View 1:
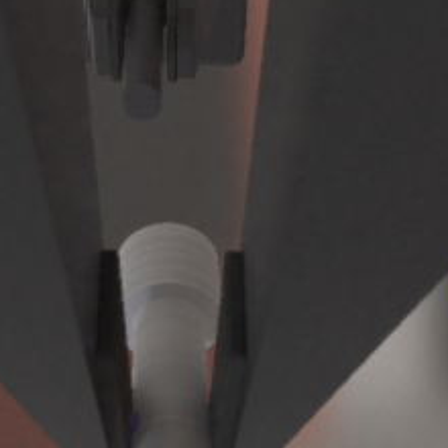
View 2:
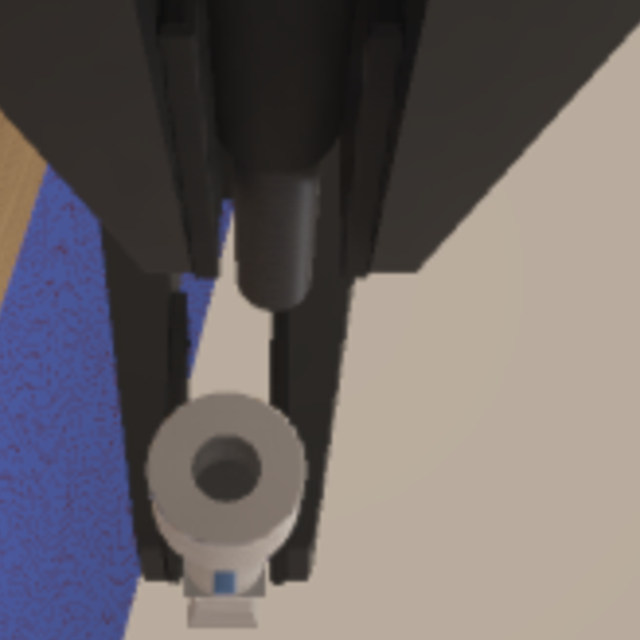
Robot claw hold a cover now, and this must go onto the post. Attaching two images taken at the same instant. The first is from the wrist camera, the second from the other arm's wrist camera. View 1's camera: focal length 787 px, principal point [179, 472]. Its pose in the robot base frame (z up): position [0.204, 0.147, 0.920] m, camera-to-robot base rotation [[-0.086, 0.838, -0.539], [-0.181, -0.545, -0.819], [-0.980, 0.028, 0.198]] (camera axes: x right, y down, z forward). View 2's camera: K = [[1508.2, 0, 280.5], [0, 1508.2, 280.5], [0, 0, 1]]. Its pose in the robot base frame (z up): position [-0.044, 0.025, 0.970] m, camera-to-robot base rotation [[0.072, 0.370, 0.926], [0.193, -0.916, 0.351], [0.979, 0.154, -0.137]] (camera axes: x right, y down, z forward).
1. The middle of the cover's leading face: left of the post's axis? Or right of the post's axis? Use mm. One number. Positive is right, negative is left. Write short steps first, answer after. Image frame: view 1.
Leading end at [167, 263], post at [142, 102]
Gap along the axis ≈ 28.7 mm
Pushed straight on, it lands at [168, 156]
Its miss has a component of 27.7 px right
Scale that way ≈ 5.63 px/mm
Offset = 27.7 / 5.63 = 4.9 mm
Answer: 4.9
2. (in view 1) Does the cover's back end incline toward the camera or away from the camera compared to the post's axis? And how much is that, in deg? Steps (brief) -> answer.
Leading end at [167, 263]
30 mm back along its center line: [170, 407]
If it were straight, that would be at [165, 408]
The difference has a component of 1.3 px toward the camera
At about 4.39 px/mm, that's 1.3 / 4.39 = 0.3 mm
Its back end leans asin(0.3 / 30) = 1° that way, so its leading end points away from the camera
Answer: 1° toward
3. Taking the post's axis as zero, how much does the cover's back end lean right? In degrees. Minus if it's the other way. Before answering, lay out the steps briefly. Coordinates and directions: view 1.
Leading end at [167, 263]
30 mm back along its center line: [170, 407]
If it were straight, that would be at [165, 408]
The difference has a component of 5.0 px right
At about 7.06 px/mm, that's 5.0 / 7.06 = 0.7 mm
Its back end leans asin(0.7 / 30) = 1° that way, so its leading end points left
Answer: 1
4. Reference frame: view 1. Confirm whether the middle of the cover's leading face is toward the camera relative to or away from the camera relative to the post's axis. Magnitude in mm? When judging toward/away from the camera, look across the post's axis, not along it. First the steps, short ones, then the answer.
Leading end at [167, 263], post at [142, 102]
Gap along the axis ≈ 28.7 mm
Pushed straight on, it lands at [168, 156]
Its miss has a component of 51.9 px away from the camera
Scale that way ≈ 5.15 px/mm
Offset = 51.9 / 5.15 = 10.1 mm
Answer: 10.1 mm away
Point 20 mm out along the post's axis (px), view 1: [139, 175]
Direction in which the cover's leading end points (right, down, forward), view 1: [-0.03, -0.83, 0.56]
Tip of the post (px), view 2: [273, 275]
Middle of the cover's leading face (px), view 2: [226, 468]
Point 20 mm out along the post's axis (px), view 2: [271, 347]
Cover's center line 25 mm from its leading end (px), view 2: [225, 516]
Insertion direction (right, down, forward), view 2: [0.01, -0.36, -0.93]
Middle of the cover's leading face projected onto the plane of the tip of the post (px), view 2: [220, 387]
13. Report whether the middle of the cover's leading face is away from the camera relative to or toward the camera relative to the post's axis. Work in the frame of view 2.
Toward
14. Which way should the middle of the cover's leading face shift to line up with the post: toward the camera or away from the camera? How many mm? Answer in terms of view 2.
10.1 mm away
